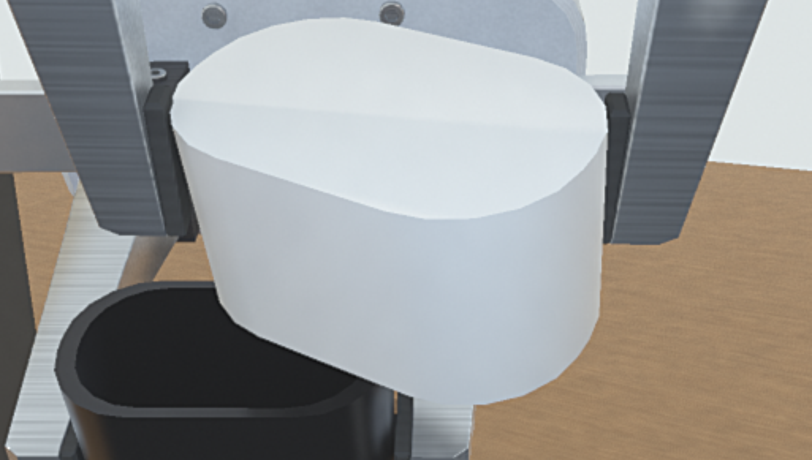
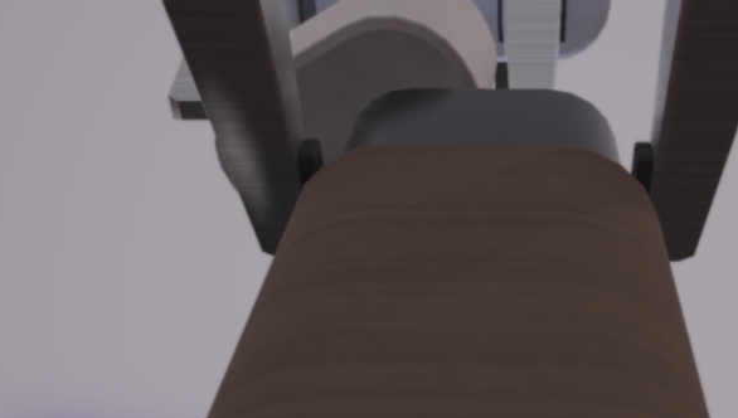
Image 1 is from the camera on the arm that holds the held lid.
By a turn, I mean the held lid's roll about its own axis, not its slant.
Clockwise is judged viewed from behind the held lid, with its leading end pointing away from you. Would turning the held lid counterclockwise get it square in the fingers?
yes
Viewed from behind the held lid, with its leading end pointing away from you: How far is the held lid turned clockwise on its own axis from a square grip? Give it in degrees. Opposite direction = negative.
+30
